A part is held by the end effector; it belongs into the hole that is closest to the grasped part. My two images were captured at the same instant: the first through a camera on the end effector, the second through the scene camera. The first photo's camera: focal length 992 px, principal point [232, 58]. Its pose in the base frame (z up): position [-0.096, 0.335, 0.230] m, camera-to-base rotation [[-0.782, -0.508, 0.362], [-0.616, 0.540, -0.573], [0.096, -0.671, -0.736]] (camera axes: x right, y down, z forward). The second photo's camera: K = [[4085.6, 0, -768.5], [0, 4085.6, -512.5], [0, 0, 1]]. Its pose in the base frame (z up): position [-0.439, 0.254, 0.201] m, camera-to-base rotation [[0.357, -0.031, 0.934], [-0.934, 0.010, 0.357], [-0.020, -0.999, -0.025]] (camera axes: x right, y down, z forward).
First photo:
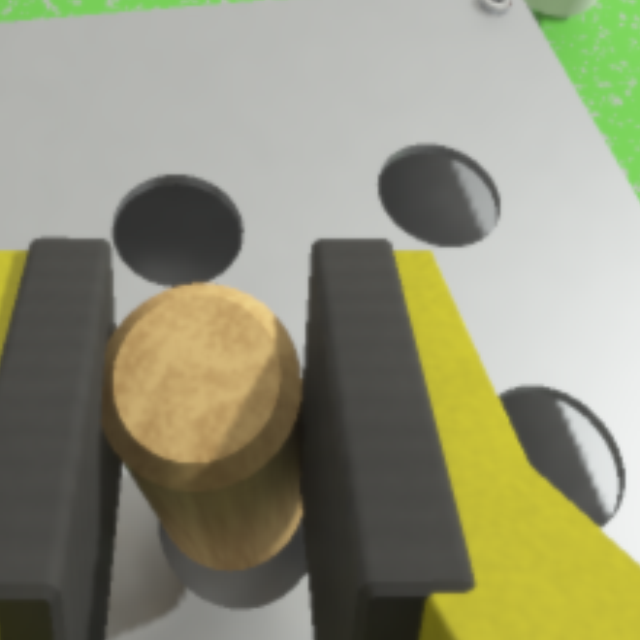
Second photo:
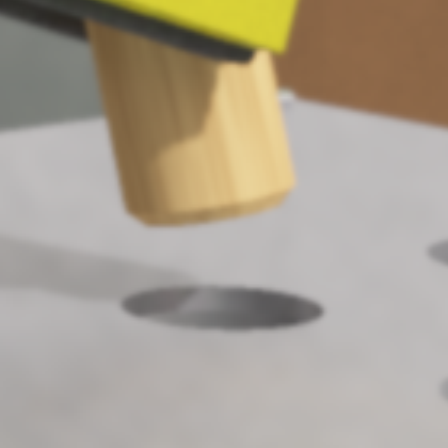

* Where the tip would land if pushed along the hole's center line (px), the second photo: [214, 303]
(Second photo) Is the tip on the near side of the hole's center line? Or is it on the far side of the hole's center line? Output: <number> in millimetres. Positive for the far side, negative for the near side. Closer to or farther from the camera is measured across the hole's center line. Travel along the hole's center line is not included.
1
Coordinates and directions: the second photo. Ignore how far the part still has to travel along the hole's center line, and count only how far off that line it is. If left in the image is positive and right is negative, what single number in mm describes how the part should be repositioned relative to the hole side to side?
-1 mm
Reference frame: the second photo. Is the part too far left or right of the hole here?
left
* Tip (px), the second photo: [213, 213]
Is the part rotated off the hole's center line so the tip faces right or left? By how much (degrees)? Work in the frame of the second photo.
Right, 11°
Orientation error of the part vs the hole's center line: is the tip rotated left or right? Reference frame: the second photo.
Right
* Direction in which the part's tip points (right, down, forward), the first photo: [0.07, 0.58, 0.81]
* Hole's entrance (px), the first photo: [239, 519]
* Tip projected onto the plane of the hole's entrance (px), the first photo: [224, 517]
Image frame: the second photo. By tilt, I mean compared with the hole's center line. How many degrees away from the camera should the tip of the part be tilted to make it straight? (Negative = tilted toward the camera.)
4°
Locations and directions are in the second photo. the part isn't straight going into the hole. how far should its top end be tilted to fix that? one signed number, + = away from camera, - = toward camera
-4°
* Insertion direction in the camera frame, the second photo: [0.02, 1.00, 0.03]
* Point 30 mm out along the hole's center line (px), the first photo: [275, 401]
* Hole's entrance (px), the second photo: [221, 307]
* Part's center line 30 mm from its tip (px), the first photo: [205, 404]
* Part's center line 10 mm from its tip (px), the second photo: [189, 98]
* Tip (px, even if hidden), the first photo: [231, 491]
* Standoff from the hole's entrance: 8 mm
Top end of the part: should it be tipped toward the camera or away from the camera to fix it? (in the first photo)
away
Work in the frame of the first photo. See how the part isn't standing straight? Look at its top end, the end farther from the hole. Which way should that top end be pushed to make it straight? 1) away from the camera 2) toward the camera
1
